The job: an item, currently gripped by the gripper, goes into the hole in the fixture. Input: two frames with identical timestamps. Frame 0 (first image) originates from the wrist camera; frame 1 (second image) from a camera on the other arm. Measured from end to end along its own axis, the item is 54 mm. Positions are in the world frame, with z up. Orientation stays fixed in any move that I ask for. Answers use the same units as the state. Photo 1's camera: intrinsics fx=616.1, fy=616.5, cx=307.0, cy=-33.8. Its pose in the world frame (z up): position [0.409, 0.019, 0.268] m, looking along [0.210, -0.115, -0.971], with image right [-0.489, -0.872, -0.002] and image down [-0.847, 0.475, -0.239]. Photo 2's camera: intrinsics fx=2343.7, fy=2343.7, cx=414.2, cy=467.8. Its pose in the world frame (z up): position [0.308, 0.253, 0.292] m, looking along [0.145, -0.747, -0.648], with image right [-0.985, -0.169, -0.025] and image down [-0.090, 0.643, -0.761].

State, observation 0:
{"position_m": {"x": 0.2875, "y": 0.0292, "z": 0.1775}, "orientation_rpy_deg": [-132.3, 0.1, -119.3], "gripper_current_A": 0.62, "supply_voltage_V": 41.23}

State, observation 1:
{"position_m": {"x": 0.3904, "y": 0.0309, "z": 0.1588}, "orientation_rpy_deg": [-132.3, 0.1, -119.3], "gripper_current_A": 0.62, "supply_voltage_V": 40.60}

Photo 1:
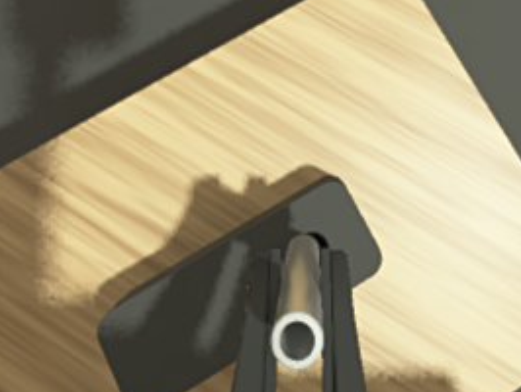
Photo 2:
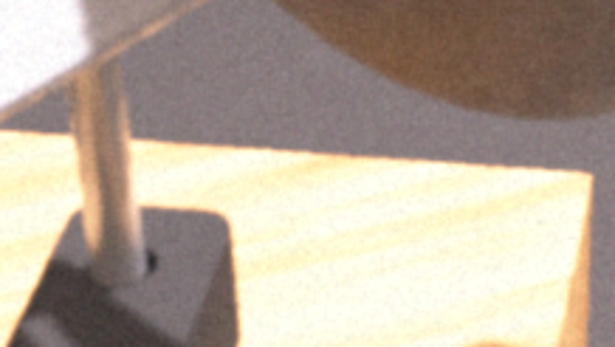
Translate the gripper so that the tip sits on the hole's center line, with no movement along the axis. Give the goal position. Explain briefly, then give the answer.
Now at {"x": 0.3904, "y": 0.0309, "z": 0.1588}
Move by {"x": -0.0007, "y": -0.0019, "z": 0.0000}
x: 0.3904 - 0.0007 = 0.3897
y: 0.0309 - 0.0019 = 0.0290
z: 0.1588 + 0.0000 = 0.1588
So: {"x": 0.3897, "y": 0.0290, "z": 0.1588}

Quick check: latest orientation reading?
[-132.3, 0.1, -119.3]

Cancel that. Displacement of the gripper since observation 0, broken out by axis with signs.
{"x": 0.1029, "y": 0.0017, "z": -0.0187}
